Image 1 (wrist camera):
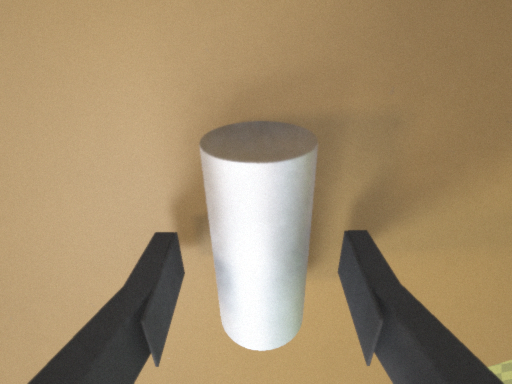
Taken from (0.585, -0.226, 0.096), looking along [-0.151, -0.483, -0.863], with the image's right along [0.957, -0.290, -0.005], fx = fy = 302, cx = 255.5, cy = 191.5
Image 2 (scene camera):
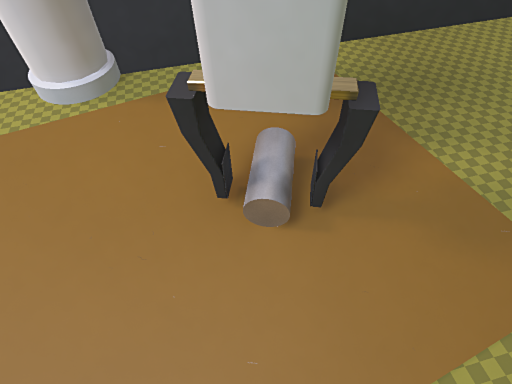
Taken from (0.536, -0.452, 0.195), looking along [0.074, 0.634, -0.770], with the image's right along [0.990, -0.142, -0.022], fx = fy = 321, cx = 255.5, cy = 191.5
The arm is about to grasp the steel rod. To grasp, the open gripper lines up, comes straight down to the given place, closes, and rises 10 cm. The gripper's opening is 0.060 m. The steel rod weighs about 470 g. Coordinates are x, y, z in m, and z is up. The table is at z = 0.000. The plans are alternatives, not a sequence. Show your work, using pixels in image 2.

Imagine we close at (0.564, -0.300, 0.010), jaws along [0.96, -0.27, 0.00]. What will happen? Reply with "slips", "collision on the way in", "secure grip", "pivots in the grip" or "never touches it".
Open fingertips: (230, 188) and (310, 195)
Their height above the table: 0.010 m
Way in: clear.
The fingers overlap it by 0.023 m from their tips.
Width at the pads: 0.032 m
Once gripped, the pads press on it head-on.
Weight: about 470 g
Center of mass: (271, 174), 0.011 m horizontally from the middle of where it's gripped
The pads can hold that.
Answer: secure grip

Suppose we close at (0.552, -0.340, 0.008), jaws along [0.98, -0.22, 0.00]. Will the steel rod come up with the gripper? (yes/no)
Open fingertips: (219, 238) and (308, 243)
Their height above the table: 0.008 m
Way in: clear.
Between the pads: nothing. They close 0.006 m to the side of it.
Answer: no

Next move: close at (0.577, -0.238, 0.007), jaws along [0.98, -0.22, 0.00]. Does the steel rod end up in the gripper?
Open fingertips: (239, 138) and (307, 140)
Their height above the table: 0.007 m
Way in: clear.
Between the pads: nothing. They close 0.004 m to the side of it.
Answer: No

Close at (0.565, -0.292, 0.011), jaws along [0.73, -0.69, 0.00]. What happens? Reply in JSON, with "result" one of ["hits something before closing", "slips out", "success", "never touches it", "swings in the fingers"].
Open fingertips: (238, 166) and (304, 200)
Their height above the table: 0.011 m
Way in: clear.
The fingers overlap it by 0.022 m from their tips.
Width at the pads: 0.045 m
Once gripped, the pads press on it about 5° from head-on.
Weight: about 470 g
Center of mass: (271, 174), 0.003 m horizontally from the middle of where it's gripped
The pads can hold that.
Answer: {"result": "success"}

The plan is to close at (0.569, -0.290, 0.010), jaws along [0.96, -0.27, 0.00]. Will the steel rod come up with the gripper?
Open fingertips: (236, 177) and (313, 184)
Their height above the table: 0.010 m
Way in: clear.
The fingers overlap it by 0.023 m from their tips.
Width at the pads: 0.032 m
Once gripped, the pads press on it head-on.
Weight: about 470 g
Center of mass: (271, 174), 0.000 m horizontally from the middle of where it's gripped
The pads can hold that.
Answer: Yes.

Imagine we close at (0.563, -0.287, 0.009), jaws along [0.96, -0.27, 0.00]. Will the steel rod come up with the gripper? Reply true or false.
Open fingertips: (228, 176) and (305, 183)
Their height above the table: 0.009 m
Way in: clear.
The fingers overlap it by 0.023 m from their tips.
Width at the pads: 0.032 m
Once gripped, the pads press on it head-on.
Weight: about 470 g
Center of mass: (271, 174), 0.001 m horizontally from the middle of where it's gripped
The pads can hold that.
Answer: true
